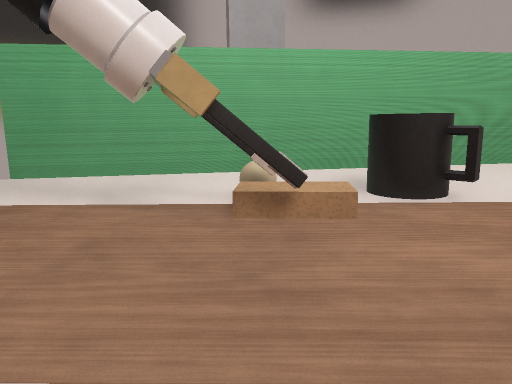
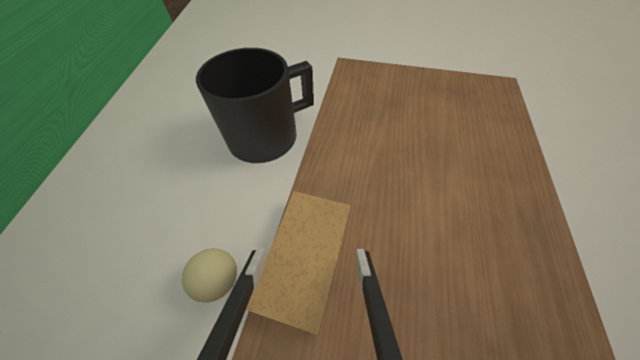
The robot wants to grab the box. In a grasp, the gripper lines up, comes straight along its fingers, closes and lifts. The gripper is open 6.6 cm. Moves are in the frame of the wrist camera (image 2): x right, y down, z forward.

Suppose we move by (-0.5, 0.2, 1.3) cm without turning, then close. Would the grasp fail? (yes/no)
no

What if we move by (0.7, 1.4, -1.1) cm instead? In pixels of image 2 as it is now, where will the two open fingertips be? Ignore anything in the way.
(271, 282) and (368, 282)

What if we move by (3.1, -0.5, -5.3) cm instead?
(302, 280) and (433, 281)

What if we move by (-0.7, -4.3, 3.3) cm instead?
(265, 195) and (341, 195)
